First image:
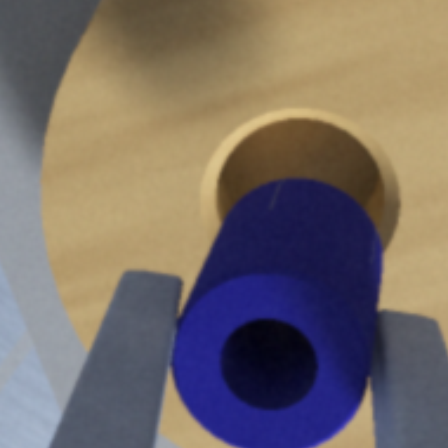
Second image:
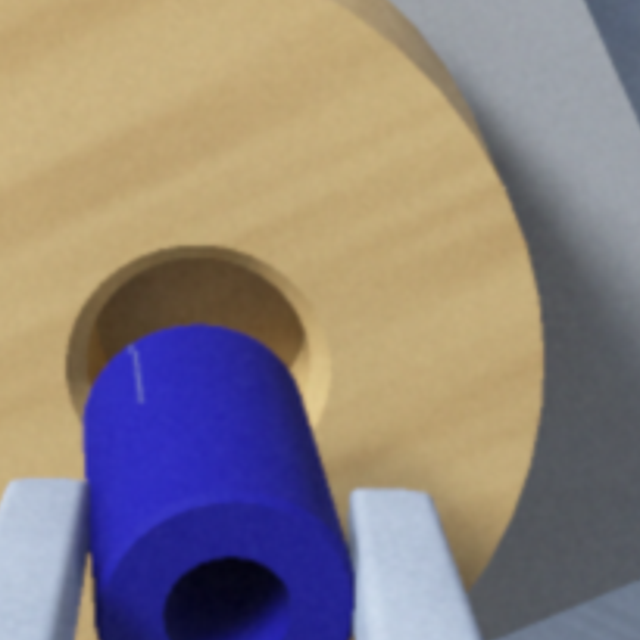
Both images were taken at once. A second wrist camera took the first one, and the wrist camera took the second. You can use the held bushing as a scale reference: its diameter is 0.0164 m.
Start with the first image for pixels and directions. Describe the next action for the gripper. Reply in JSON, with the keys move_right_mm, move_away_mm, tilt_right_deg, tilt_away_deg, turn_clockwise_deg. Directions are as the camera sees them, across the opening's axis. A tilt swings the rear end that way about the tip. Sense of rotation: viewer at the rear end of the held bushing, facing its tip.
{"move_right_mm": 0.1, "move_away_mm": -0.6, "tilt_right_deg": 6, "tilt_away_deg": 4, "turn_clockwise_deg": 0}
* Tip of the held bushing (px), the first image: [298, 259]
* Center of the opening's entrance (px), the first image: [300, 203]
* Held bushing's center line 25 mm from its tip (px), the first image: [269, 363]
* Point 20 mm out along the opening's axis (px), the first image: [300, 284]
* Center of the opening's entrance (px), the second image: [197, 369]
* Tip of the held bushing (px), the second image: [194, 427]
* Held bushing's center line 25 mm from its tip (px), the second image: [227, 610]
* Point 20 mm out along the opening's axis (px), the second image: [191, 476]
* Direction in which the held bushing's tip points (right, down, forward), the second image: [-0.09, -0.34, 0.94]
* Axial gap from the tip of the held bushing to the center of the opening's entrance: 12.9 mm
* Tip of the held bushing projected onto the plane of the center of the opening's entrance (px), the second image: [198, 362]
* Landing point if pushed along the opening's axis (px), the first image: [298, 209]
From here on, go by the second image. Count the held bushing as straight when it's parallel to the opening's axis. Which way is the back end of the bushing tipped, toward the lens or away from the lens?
Away from the lens
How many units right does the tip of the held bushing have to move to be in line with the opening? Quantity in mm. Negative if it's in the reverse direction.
0.0
